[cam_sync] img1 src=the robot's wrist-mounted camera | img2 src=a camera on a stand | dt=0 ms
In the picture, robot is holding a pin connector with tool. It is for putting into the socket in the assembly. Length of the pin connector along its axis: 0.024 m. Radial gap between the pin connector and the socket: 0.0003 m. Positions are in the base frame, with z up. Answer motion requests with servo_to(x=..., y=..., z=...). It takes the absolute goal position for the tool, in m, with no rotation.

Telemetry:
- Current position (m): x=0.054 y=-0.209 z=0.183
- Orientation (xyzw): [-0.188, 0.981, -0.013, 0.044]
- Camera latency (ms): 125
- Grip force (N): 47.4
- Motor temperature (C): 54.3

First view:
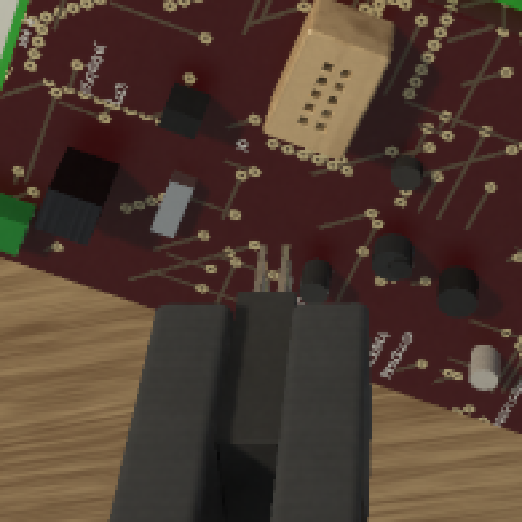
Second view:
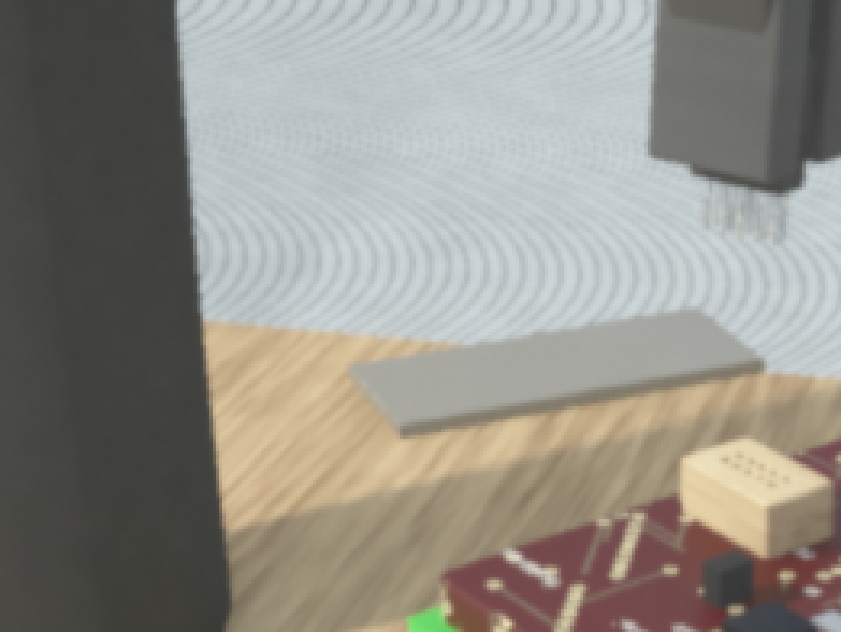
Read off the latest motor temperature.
54.3 C
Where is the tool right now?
x=0.054 y=-0.209 z=0.183
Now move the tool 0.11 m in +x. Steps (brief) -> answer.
Now at x=0.054 y=-0.209 z=0.183
Move by x=0.110 y=0.000 z=0.000
x: 0.054 + 0.110 = 0.164
y: -0.209 + 0.000 = -0.209
z: 0.183 + 0.000 = 0.183
=> servo_to(x=0.164, y=-0.209, z=0.183)
